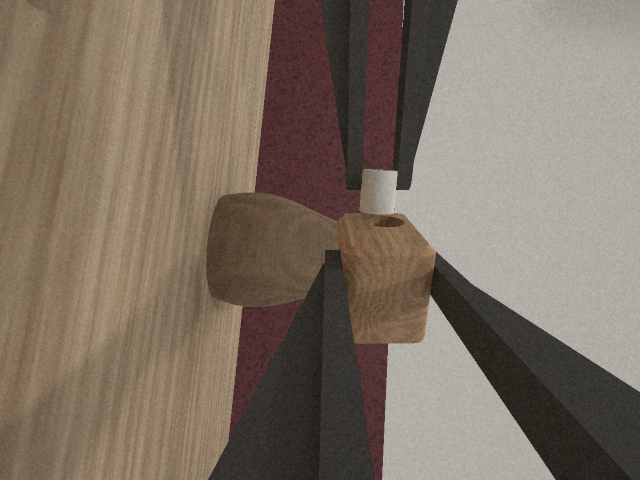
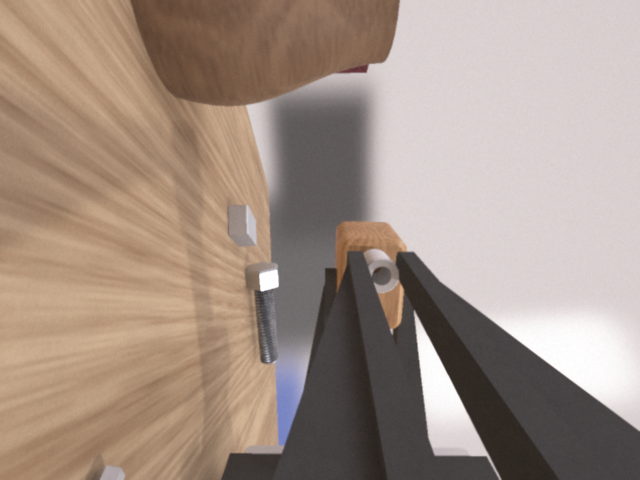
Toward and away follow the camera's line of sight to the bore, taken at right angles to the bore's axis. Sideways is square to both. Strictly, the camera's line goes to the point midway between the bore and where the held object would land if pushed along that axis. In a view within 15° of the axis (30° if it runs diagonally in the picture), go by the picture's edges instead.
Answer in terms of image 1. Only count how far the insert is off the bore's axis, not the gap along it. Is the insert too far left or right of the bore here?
left

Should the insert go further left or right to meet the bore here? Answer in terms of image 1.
right

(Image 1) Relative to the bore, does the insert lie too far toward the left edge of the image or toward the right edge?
It lies too far toward the left edge.

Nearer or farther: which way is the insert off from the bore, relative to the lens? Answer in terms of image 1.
Farther

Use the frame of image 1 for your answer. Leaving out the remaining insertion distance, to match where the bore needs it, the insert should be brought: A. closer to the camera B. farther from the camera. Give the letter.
A

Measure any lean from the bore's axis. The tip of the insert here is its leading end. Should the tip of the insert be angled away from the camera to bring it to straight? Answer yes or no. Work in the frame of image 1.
yes

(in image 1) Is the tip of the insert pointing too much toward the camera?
Yes

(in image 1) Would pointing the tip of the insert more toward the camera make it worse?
Yes
